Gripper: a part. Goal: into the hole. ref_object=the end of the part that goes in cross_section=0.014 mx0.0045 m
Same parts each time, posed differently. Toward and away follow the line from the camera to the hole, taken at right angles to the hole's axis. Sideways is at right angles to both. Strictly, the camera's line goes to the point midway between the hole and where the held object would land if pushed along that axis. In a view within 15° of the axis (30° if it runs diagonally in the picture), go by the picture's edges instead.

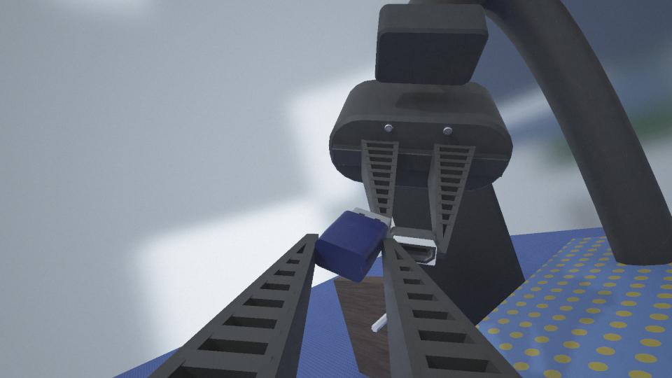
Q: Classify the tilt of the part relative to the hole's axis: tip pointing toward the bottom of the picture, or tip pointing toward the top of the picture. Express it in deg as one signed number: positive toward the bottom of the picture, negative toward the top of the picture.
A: -16
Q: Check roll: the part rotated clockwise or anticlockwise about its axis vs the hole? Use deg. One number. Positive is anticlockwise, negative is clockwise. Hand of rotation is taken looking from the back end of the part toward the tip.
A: -9
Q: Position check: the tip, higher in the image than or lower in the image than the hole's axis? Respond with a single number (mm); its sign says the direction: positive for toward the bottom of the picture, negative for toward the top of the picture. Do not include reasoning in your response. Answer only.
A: -16.0
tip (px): (372, 217)
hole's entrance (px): (413, 253)
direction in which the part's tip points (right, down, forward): [0.43, -0.33, 0.84]

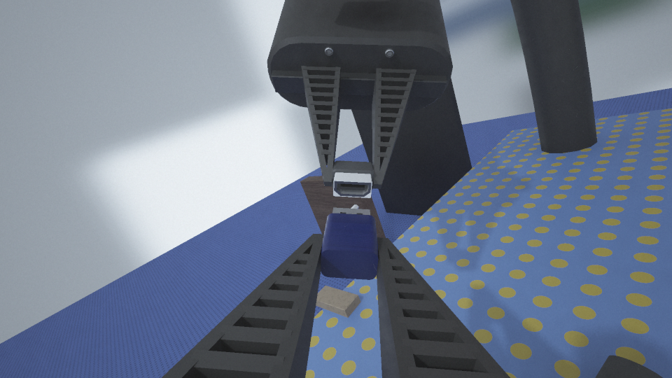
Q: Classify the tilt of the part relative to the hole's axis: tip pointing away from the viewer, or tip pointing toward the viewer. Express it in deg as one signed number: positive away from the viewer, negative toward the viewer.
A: 0
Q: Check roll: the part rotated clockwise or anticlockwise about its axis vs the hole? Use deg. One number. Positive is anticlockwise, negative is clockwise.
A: 0
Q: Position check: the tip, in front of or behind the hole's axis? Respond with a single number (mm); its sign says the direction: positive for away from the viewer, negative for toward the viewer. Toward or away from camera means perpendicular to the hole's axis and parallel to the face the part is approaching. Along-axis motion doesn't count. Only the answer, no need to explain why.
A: 0.0
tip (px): (351, 213)
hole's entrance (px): (352, 189)
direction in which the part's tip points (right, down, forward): [0.06, -0.41, 0.91]

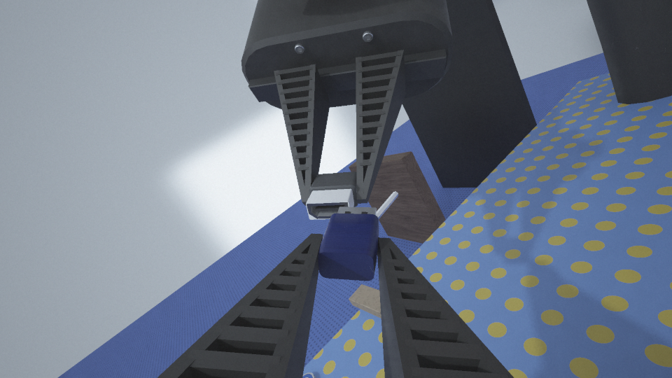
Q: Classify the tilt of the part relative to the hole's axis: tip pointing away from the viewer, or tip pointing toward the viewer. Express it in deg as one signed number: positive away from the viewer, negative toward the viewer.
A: +2
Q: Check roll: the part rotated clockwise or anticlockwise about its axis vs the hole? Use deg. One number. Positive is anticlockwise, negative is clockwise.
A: -4
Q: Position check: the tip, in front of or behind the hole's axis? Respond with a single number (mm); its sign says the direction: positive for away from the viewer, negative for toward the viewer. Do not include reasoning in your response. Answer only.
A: -4.4
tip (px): (357, 211)
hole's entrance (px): (328, 210)
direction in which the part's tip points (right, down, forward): [0.18, -0.45, 0.88]

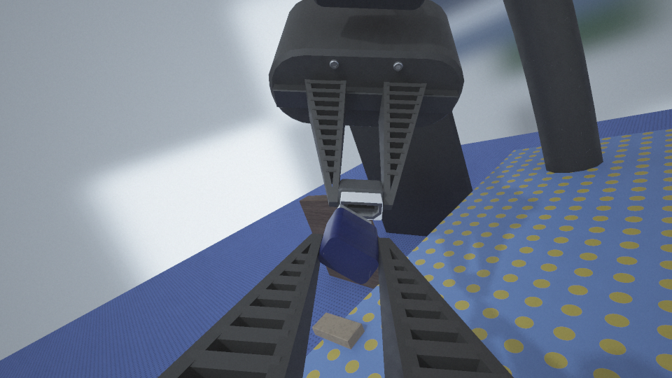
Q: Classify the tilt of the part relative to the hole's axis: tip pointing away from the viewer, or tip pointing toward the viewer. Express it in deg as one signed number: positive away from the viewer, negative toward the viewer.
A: +1
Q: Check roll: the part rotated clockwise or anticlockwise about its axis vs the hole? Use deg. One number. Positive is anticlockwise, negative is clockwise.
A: -28
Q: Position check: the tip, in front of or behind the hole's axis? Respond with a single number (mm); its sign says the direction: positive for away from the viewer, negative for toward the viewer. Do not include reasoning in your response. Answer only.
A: -0.4
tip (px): (353, 216)
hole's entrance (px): (361, 210)
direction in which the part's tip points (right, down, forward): [0.10, -0.32, 0.94]

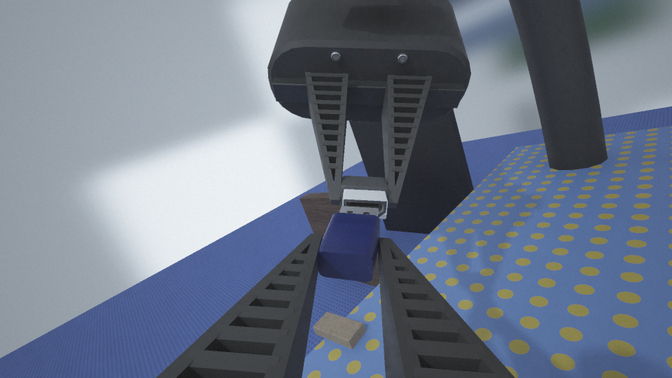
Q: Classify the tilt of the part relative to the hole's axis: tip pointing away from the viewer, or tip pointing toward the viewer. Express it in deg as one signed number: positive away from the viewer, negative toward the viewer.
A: -6
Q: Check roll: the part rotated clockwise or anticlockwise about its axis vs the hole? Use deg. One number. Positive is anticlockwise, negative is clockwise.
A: +4
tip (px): (359, 211)
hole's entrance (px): (364, 208)
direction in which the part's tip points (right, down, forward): [0.21, -0.45, 0.87]

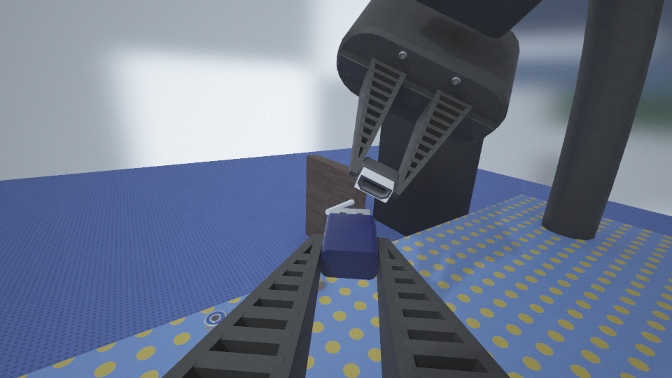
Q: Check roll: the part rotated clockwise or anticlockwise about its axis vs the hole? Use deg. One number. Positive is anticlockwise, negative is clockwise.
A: +22
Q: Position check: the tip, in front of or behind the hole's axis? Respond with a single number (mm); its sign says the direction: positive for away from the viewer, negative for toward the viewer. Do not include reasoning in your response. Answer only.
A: -0.8
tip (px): (351, 213)
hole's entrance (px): (373, 188)
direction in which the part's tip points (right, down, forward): [0.06, -0.41, 0.91]

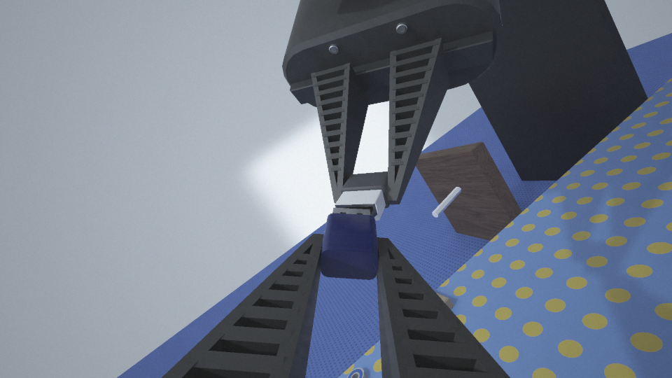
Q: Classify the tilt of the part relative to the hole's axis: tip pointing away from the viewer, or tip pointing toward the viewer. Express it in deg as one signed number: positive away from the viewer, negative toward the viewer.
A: +14
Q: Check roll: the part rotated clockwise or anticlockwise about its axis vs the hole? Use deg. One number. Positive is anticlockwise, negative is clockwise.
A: -16
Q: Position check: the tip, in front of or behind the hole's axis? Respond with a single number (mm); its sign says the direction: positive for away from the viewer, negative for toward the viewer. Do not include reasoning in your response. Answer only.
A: -0.3
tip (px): (351, 213)
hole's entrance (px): (356, 212)
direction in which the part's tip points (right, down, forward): [0.06, -0.41, 0.91]

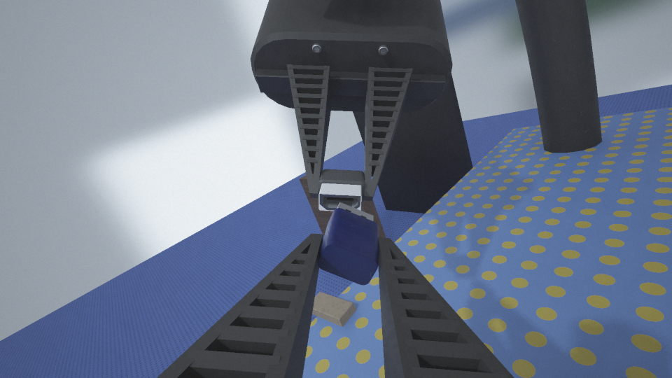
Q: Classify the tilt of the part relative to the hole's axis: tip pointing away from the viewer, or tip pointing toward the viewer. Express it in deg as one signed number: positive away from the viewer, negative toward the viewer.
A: 0
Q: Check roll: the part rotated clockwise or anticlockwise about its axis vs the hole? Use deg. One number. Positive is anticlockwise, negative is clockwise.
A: -20
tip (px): (354, 213)
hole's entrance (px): (339, 202)
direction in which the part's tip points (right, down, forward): [0.12, -0.41, 0.90]
